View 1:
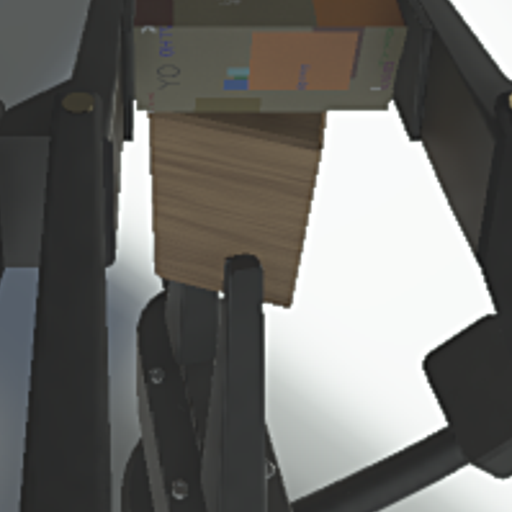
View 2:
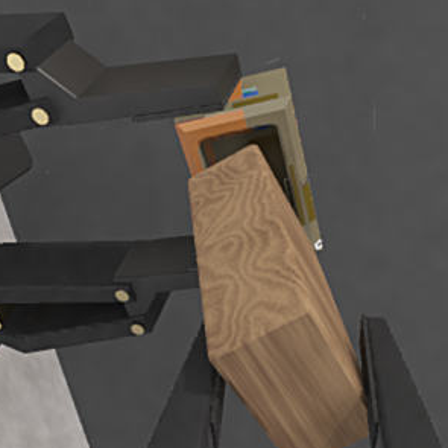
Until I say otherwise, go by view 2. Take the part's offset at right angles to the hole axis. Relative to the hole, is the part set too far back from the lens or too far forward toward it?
Too far back from the lens, 2.3 mm.
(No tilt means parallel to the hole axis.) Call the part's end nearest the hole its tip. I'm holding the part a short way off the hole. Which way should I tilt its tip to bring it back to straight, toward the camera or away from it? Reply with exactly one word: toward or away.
toward
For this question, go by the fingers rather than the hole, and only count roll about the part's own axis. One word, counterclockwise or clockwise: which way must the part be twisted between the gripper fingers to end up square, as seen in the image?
clockwise
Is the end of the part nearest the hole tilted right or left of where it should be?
left
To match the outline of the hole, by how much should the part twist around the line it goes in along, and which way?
Clockwise, 14°.
